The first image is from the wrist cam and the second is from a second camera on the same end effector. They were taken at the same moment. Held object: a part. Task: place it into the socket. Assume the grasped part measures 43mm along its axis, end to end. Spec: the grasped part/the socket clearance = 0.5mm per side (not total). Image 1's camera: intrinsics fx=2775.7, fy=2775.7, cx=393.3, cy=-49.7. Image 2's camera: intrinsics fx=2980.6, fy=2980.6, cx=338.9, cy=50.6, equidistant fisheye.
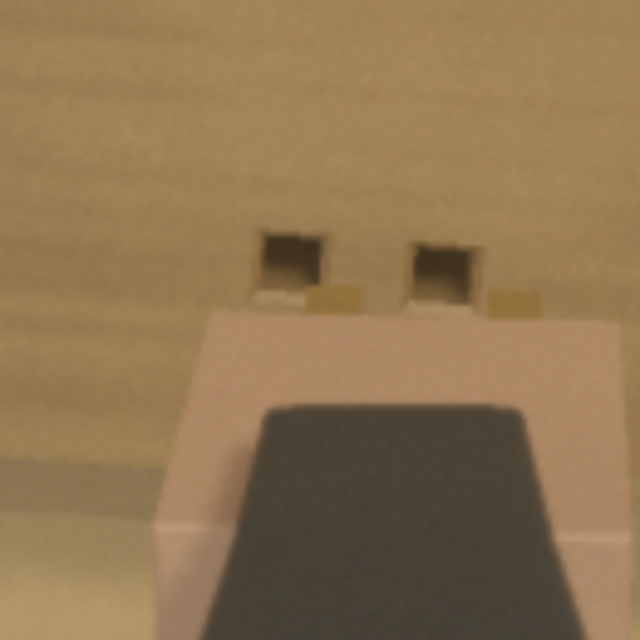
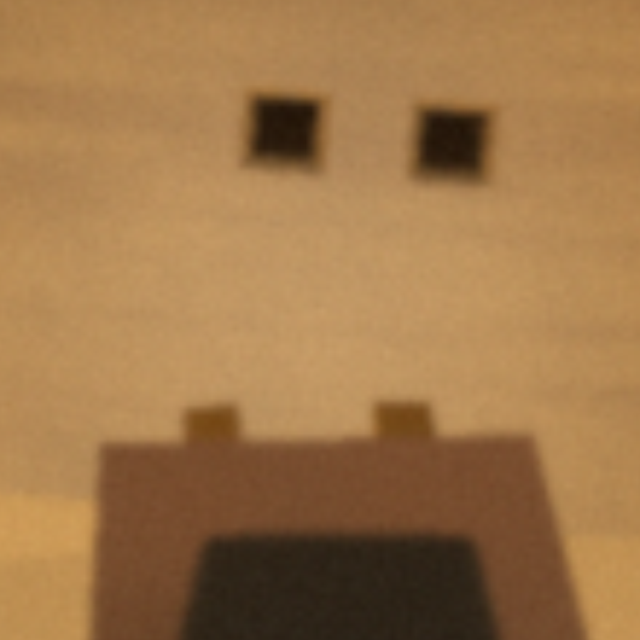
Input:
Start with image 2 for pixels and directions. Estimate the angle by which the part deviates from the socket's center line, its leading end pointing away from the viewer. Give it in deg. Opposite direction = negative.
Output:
0

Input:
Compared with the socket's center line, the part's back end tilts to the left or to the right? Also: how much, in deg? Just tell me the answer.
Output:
right, 3 deg

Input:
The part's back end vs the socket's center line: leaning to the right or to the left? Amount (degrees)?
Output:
right, 3 deg

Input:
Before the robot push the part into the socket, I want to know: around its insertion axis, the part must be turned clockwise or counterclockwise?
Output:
Clockwise

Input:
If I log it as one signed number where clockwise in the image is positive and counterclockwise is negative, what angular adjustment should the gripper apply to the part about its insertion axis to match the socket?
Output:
5°

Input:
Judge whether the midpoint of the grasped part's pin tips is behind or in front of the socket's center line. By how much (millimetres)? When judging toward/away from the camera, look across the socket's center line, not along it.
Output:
behind, 9.7 mm

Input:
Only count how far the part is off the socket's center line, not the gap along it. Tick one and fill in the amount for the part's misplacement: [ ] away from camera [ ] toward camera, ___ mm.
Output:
Away from camera, 9.7 mm
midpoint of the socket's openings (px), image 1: (366, 274)
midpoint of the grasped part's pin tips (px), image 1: (424, 312)
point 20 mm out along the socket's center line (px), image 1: (362, 385)
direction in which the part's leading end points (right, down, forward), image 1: [0.05, -0.28, 0.96]
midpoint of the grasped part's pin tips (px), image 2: (306, 430)
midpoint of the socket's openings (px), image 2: (369, 137)
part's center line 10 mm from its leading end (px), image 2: (313, 498)
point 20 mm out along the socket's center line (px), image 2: (374, 234)
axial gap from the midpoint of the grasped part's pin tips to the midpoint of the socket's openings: 29.1 mm
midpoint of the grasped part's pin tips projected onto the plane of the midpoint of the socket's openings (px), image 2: (308, 265)
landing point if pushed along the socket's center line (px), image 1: (423, 157)

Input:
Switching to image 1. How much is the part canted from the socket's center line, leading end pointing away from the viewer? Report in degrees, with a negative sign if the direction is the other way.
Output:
0
